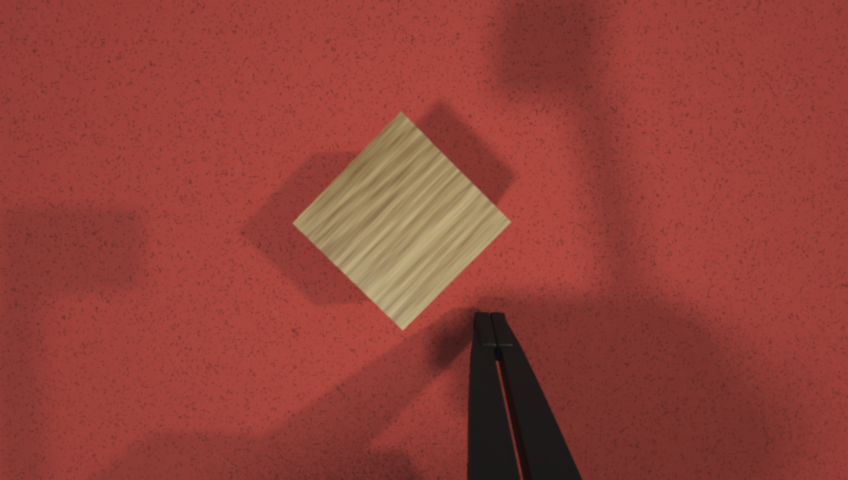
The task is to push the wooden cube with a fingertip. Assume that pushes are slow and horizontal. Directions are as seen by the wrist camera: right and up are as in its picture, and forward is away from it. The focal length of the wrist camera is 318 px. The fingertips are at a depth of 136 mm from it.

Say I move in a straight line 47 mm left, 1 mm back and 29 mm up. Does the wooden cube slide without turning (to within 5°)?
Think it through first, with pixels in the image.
The push goes from (488, 319) to (378, 252).
In the image, it goes mostly left.
The center of mass is at (406, 223).
The push's line passes below the center of mass.
Pushing left, below the center of mass, turns it clockwise.
Answer: No.

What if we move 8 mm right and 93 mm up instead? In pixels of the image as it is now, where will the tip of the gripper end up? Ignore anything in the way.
(508, 101)
